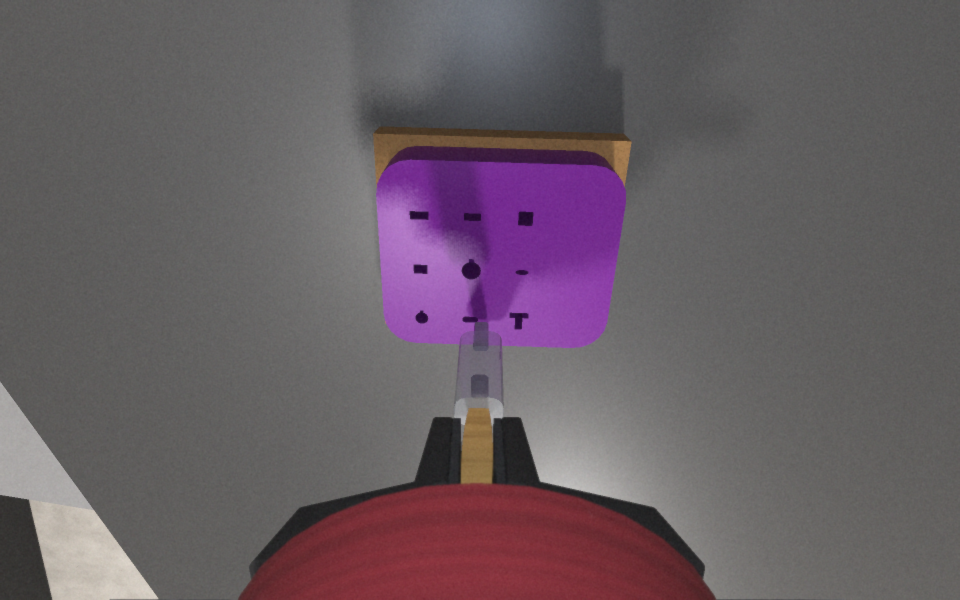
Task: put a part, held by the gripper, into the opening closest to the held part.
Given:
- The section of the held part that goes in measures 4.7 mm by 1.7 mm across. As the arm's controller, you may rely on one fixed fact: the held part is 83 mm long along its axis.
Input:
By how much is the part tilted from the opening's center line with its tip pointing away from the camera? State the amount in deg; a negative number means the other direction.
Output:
3
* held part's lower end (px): (481, 323)
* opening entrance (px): (470, 319)
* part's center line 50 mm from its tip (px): (478, 415)
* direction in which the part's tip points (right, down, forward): [0.02, -0.44, 0.90]
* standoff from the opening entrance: 1.1 mm
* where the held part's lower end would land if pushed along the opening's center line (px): (481, 322)
